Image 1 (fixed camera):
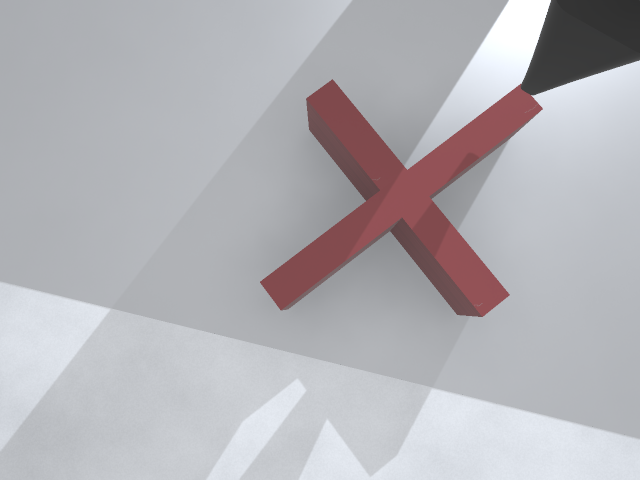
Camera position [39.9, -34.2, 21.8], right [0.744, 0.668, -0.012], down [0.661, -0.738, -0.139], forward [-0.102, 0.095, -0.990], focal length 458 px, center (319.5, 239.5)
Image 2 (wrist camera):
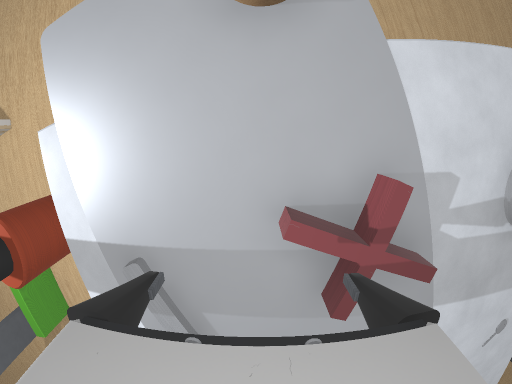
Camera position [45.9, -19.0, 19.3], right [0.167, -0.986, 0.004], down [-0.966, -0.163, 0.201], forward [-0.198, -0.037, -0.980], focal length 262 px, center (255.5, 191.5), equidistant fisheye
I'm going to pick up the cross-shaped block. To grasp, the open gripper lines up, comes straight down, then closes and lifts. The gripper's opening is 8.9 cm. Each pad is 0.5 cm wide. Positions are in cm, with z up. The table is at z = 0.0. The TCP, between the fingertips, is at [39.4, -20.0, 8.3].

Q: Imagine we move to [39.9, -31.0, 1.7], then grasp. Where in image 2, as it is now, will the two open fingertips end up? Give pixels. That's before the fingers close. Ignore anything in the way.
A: [339, 247] and [431, 241]

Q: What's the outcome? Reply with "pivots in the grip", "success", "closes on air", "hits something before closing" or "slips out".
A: hits something before closing
